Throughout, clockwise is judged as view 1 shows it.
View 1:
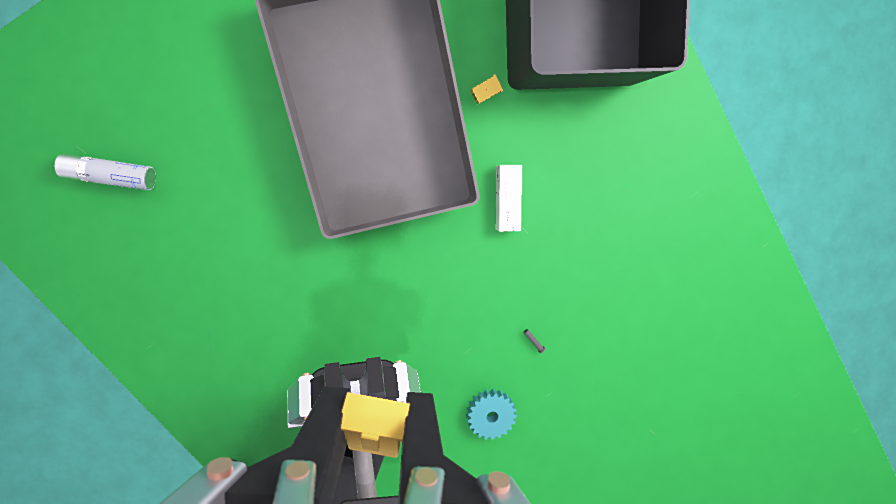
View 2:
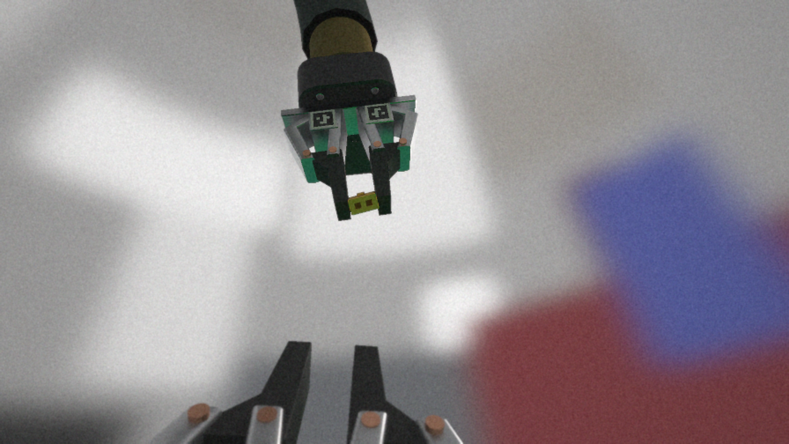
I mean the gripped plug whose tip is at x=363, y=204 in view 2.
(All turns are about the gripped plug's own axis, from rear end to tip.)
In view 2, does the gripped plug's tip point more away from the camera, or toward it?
toward

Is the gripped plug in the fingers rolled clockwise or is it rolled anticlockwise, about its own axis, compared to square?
clockwise
